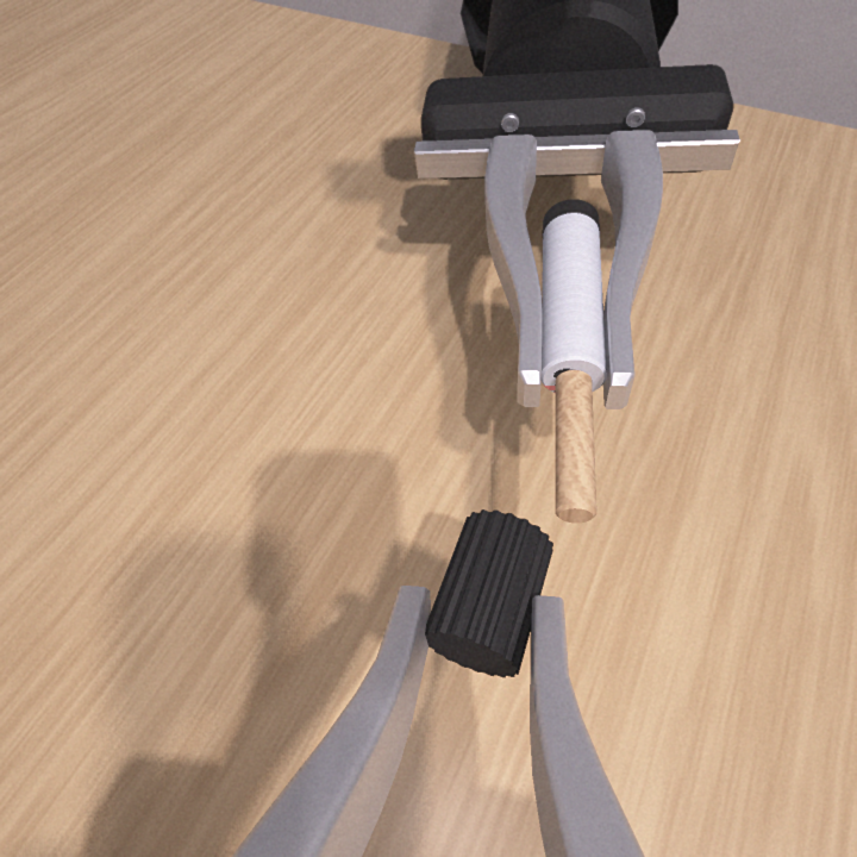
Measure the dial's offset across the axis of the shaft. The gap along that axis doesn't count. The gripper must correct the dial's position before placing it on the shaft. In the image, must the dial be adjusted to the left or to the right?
To the right

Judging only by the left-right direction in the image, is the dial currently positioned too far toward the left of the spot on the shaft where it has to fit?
Yes

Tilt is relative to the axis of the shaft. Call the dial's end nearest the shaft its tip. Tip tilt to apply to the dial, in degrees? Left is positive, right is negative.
+14°

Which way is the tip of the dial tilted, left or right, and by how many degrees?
Right, 14 degrees

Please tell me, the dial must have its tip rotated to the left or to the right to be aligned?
To the left.

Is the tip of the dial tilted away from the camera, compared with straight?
Yes

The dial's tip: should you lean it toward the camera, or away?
toward

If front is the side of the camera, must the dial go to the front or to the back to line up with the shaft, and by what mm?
To the back, 3.9 mm.

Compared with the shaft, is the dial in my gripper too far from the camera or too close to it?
It's too close to the camera.
